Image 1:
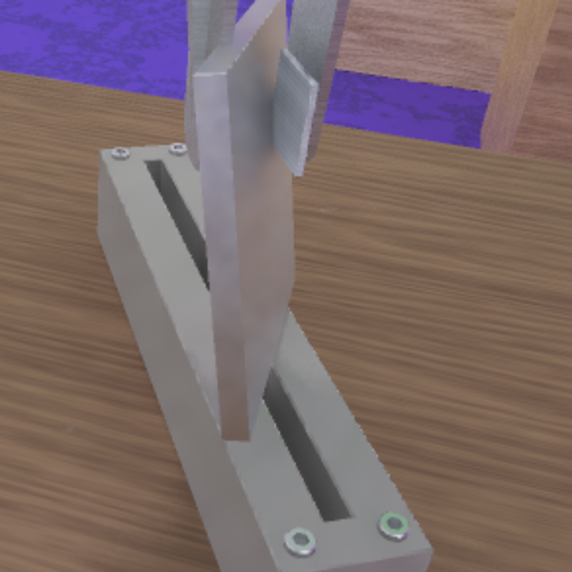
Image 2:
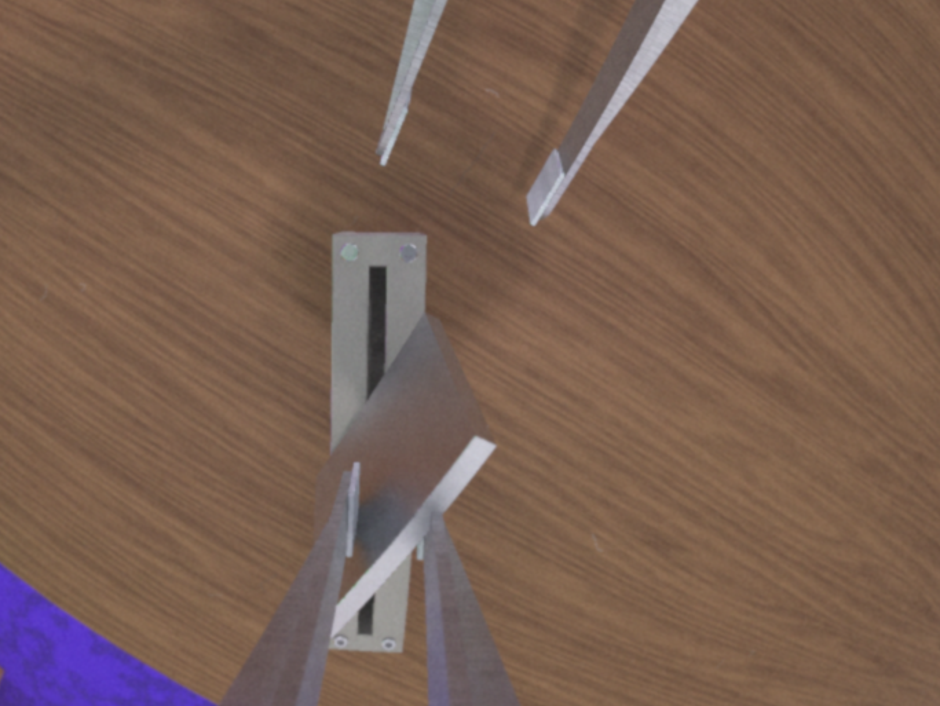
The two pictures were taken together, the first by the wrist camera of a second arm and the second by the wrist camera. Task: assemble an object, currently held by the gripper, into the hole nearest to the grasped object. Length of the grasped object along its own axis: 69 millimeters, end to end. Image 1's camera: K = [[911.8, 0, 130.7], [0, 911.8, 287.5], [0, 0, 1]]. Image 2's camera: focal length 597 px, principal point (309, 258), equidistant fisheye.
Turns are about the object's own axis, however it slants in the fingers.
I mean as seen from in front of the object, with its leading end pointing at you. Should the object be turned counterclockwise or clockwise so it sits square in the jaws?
clockwise
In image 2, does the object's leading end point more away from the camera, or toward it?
away
